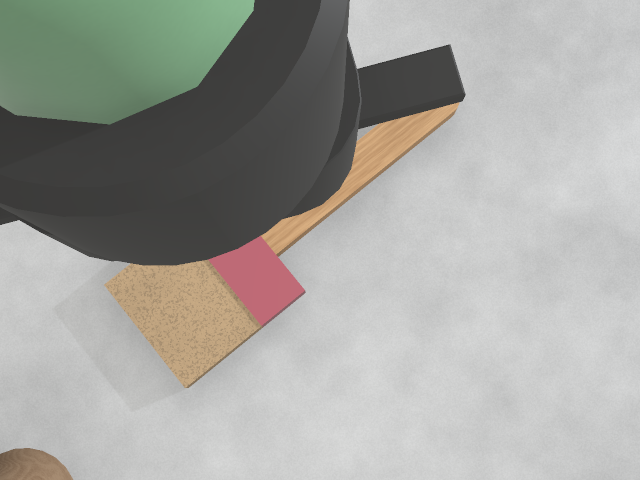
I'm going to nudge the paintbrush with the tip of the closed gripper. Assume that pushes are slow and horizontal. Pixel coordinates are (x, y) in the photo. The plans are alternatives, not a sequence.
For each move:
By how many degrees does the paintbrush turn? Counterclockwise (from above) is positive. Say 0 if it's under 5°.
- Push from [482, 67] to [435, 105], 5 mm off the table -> 0
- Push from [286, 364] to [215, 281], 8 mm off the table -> -16
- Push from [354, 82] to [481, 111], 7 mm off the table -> -10
